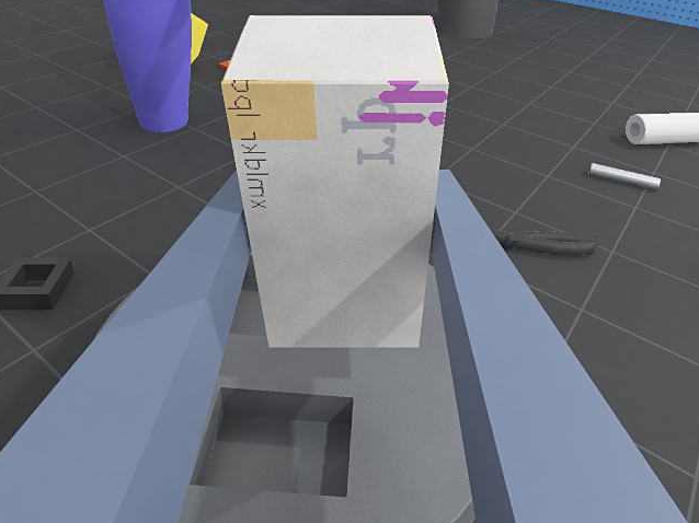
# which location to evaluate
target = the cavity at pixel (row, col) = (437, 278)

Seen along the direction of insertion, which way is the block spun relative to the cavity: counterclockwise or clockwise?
It's spun counterclockwise.

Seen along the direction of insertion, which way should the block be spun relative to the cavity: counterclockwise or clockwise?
It should be spun clockwise.

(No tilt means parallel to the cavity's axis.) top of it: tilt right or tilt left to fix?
right

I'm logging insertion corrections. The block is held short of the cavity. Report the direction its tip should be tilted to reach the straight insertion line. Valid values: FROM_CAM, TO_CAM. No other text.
TO_CAM

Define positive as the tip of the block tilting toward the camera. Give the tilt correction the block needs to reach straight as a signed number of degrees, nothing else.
9

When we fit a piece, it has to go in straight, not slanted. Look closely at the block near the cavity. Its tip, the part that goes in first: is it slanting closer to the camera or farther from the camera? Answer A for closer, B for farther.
B

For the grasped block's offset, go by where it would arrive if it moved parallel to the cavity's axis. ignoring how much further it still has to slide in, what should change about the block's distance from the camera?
make it closer

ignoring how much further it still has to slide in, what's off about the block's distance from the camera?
it's too far

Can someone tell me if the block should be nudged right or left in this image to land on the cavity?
It should be nudged left.

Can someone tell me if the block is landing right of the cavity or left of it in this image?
It's landing right of it.
